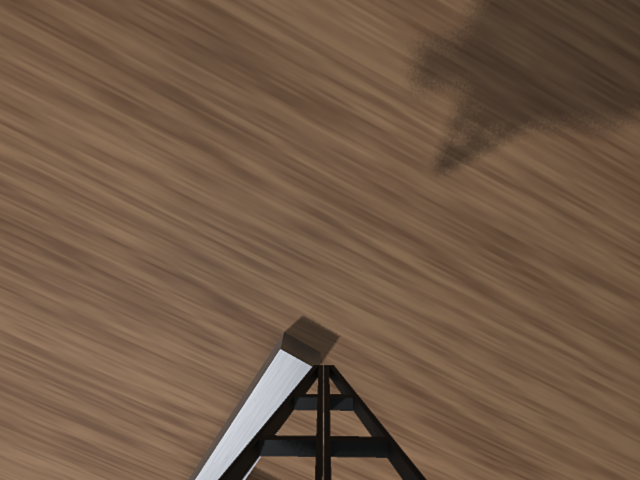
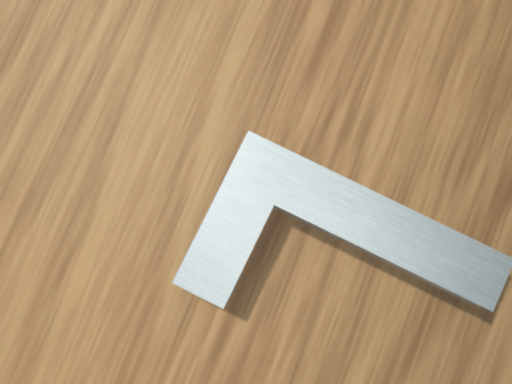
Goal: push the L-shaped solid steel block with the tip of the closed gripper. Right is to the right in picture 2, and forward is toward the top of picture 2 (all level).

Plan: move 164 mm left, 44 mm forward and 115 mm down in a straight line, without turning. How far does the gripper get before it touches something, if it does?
About 146 mm
